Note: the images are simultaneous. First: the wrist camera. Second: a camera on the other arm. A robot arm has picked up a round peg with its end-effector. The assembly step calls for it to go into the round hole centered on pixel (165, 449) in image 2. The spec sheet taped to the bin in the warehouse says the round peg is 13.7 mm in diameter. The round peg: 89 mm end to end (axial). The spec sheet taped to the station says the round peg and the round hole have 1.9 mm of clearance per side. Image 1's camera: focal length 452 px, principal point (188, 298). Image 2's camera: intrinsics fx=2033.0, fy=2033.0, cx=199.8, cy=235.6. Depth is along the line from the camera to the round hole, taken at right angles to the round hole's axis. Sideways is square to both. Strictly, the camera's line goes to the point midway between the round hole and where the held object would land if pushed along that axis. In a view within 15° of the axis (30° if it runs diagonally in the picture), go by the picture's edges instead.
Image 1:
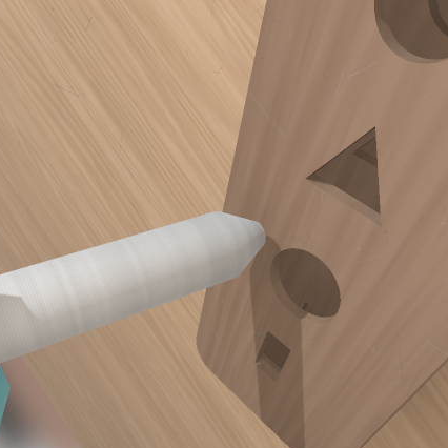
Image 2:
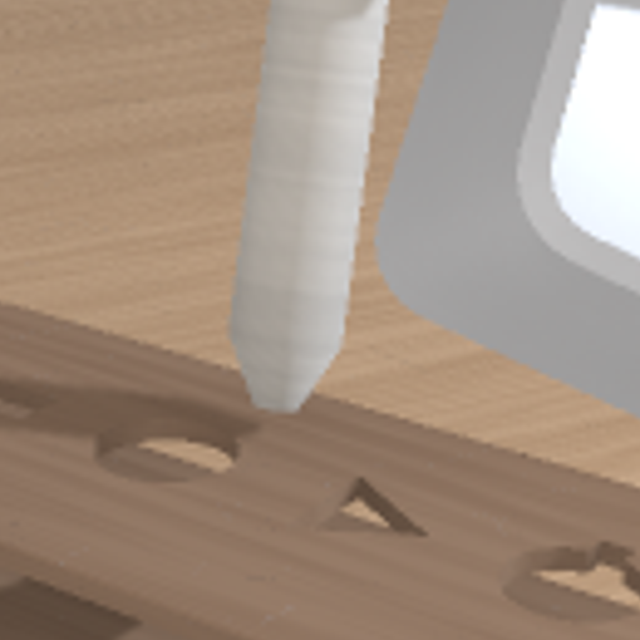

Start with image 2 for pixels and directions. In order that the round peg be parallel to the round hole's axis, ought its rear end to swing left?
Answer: yes

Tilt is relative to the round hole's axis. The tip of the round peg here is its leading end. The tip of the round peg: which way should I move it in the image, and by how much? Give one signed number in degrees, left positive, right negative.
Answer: -6.5°

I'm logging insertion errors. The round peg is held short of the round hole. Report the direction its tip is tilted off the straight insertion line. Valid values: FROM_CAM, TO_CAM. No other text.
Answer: TO_CAM

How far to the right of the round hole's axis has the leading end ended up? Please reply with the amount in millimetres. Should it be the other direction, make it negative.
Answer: 13.1

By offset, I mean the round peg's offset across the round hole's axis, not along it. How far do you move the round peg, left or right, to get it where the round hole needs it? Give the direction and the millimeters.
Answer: 13.1 mm left

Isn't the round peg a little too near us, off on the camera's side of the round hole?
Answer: No

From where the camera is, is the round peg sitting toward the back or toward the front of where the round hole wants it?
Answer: back
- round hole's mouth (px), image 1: (303, 286)
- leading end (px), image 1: (257, 234)
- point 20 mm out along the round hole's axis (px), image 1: (238, 334)
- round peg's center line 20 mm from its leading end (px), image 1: (170, 262)
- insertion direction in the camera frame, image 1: [0.73, -0.46, 0.50]
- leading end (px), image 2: (275, 406)
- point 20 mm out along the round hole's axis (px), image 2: (165, 291)
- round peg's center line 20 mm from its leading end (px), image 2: (297, 242)
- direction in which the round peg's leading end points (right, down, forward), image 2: [-0.12, 0.98, 0.13]
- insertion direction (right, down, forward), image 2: [-0.01, 0.94, 0.33]
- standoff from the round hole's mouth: 3.2 mm
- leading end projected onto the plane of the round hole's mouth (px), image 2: (275, 430)
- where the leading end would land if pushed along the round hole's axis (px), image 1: (267, 228)

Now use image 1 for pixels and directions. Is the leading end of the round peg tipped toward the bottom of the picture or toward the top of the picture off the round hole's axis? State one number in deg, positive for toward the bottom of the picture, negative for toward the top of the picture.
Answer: 11.5

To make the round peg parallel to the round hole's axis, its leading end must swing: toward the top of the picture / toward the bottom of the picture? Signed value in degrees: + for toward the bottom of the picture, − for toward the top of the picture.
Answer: -11.5

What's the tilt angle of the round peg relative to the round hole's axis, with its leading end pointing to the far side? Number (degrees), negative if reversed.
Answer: -7.9

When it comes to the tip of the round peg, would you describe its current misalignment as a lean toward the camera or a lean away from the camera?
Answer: Toward
